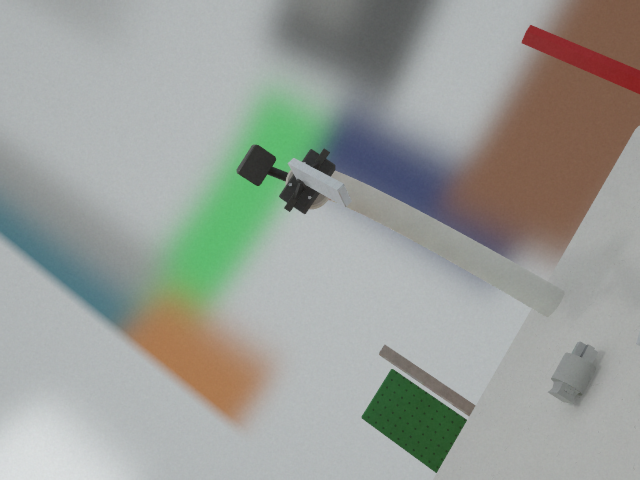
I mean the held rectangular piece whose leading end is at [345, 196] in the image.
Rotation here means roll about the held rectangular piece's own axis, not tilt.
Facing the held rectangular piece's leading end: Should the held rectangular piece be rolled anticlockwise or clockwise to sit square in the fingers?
Anticlockwise
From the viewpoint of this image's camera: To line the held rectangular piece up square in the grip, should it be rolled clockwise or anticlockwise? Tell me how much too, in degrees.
Anticlockwise, 18°
